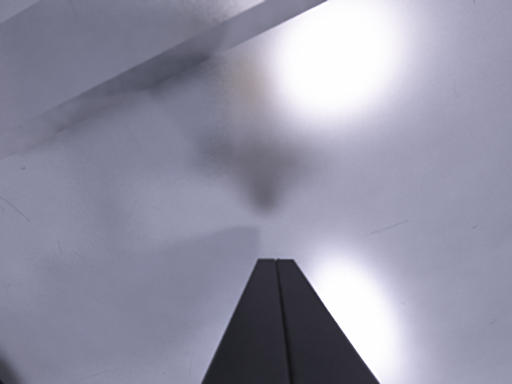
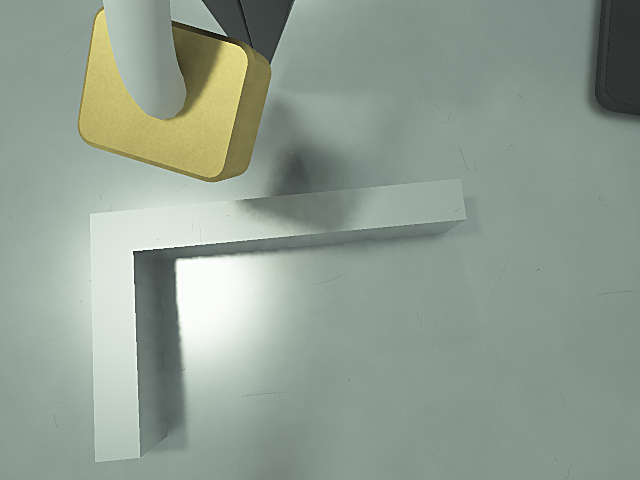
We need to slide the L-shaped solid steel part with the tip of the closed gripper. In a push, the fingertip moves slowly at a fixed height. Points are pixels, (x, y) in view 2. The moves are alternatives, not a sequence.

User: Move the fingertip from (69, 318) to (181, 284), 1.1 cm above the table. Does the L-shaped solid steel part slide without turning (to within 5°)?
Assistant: Yes

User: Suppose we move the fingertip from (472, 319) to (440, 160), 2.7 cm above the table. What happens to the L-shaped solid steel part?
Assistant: It slides, and turns counterclockwise by about 15° (seen from above).

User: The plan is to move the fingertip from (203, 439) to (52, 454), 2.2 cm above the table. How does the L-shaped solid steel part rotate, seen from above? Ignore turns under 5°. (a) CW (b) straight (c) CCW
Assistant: a
